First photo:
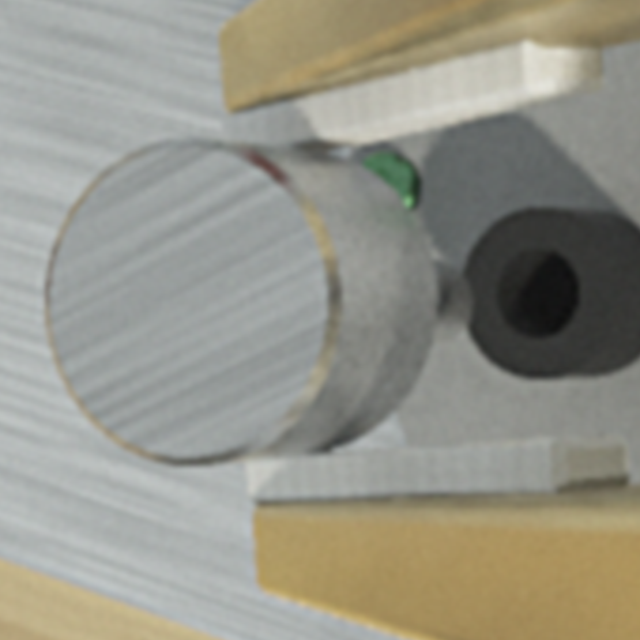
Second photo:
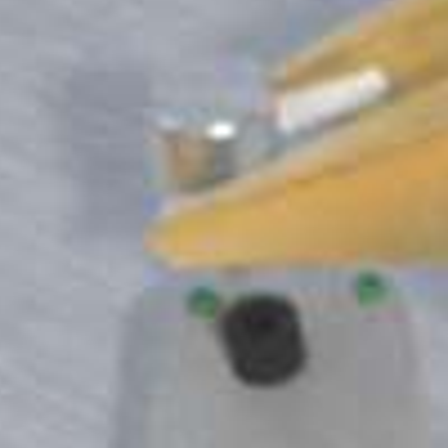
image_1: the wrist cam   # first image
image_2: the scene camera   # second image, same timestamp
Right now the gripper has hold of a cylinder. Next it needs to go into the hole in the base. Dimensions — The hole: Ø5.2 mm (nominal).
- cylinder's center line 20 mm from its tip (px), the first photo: (284, 303)
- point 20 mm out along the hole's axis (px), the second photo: (233, 205)
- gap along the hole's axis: 8.7 mm
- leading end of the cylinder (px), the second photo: (230, 270)
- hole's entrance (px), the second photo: (260, 320)
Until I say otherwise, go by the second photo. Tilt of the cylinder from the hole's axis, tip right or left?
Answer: left
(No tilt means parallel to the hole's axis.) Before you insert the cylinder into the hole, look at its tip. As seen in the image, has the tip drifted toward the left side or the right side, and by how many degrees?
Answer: The left side, 5 degrees
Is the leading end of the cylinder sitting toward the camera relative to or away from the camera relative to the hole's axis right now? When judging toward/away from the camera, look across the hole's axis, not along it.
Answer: away
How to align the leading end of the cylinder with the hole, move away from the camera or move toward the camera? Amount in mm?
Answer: toward, 0.9 mm
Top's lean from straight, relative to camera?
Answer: 4° toward the camera.
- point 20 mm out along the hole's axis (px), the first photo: (371, 292)
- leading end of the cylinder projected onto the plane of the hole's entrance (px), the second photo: (242, 319)
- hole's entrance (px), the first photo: (538, 293)
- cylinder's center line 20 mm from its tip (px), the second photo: (218, 156)
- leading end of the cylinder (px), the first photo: (431, 303)
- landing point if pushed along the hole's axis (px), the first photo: (501, 303)
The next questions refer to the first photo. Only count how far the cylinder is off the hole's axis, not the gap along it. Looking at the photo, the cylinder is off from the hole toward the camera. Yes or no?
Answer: No
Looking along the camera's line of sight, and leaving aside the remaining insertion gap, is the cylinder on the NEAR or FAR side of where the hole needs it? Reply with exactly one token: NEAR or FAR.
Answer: FAR
